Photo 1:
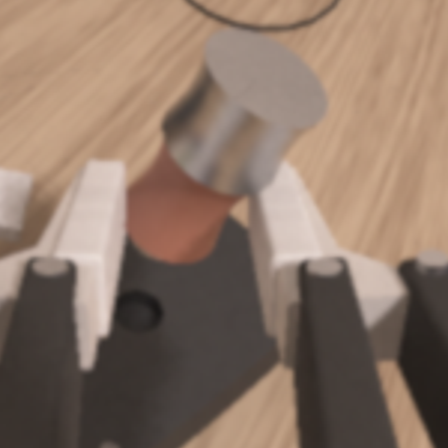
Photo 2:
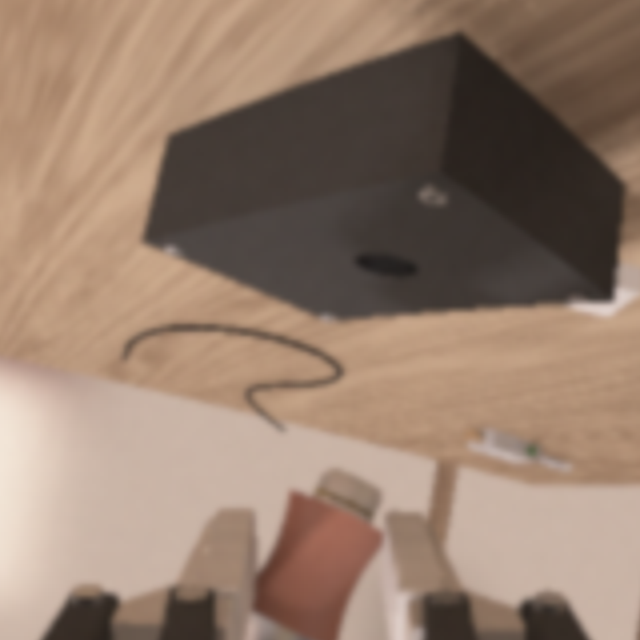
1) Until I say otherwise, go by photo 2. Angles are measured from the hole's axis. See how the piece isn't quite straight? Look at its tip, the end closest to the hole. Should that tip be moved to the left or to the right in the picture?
Left
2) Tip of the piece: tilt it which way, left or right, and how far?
15° to the left
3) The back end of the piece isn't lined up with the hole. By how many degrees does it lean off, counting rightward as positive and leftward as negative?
-15°
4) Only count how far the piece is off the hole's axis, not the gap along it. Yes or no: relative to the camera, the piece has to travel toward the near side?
No
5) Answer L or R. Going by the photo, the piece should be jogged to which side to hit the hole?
L
